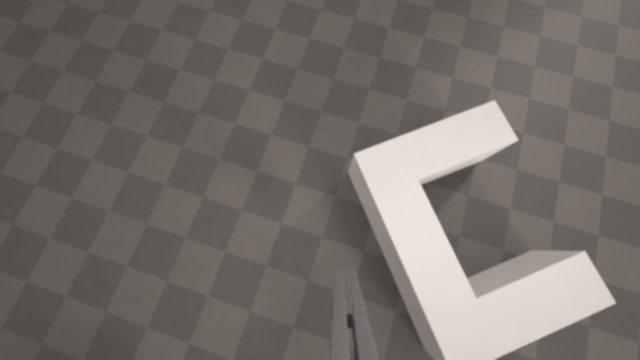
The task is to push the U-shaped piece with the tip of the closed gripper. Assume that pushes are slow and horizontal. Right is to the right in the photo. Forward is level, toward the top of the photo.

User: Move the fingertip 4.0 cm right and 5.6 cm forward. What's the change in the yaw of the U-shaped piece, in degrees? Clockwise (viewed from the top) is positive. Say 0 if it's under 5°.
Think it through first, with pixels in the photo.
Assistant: The push goes from (344, 276) to (422, 157).
In the photo, it goes mostly up.
The center of mass is at (446, 231). Projected to the push's height, it's at (455, 230).
The push's line passes left of the center of mass.
Pushing up, left of the center of mass, turns it clockwise.
Answer: 29

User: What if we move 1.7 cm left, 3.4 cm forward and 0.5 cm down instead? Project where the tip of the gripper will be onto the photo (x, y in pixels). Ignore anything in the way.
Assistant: (308, 203)

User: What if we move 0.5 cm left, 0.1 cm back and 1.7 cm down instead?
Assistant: (332, 274)
